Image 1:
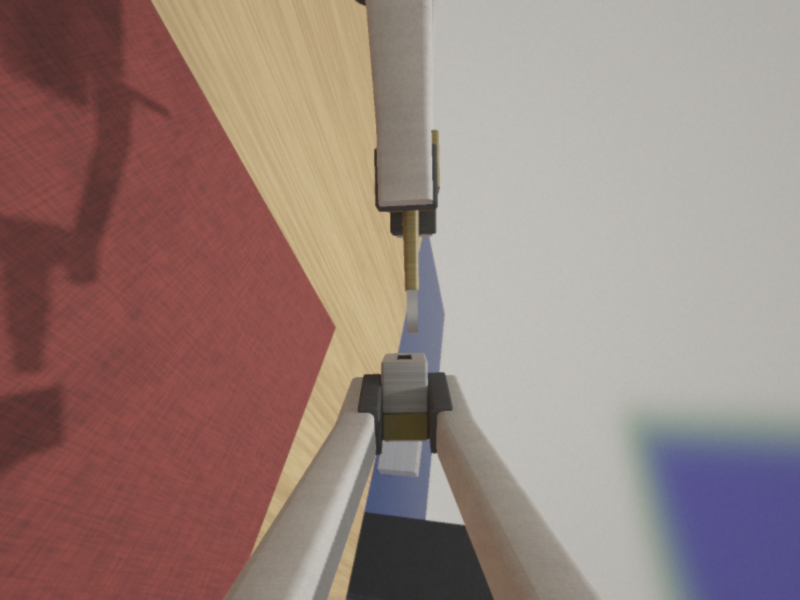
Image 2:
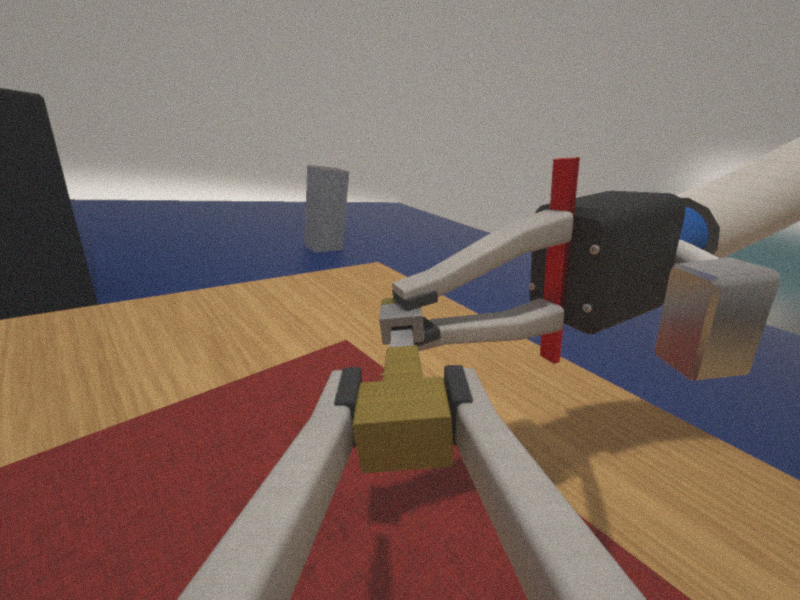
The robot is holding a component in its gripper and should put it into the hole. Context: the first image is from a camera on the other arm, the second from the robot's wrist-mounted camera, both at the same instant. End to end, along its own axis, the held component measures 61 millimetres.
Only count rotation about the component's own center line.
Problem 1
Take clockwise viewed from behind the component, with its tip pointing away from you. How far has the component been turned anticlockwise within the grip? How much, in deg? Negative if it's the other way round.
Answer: +4
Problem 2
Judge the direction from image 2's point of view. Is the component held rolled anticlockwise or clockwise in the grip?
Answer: anticlockwise
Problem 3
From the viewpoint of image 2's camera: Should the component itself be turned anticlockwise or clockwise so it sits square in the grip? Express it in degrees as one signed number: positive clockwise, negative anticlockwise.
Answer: +4
